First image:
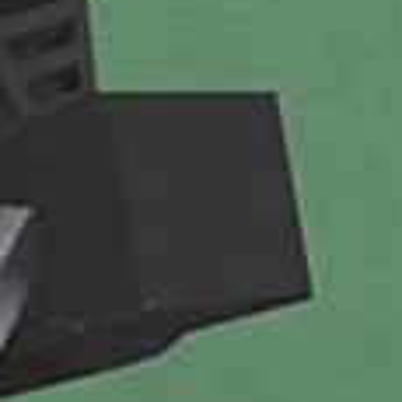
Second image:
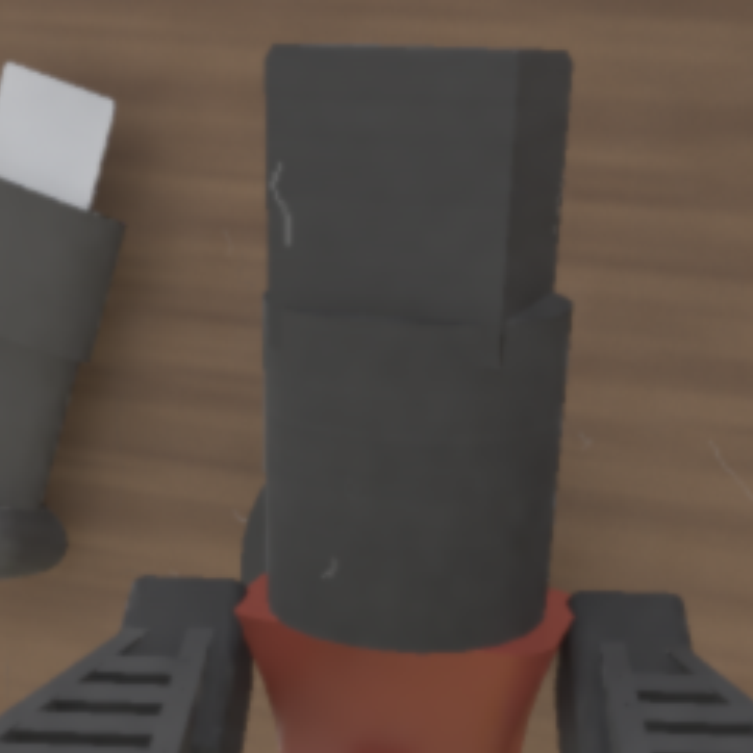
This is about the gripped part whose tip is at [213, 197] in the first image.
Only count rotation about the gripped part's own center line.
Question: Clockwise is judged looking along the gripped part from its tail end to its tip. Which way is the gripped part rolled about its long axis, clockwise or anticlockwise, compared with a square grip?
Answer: anticlockwise
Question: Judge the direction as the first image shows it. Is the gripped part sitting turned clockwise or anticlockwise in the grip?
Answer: clockwise
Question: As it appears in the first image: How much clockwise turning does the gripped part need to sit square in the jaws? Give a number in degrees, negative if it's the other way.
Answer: -17
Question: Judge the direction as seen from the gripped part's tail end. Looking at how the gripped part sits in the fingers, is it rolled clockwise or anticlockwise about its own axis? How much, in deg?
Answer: 17° anticlockwise
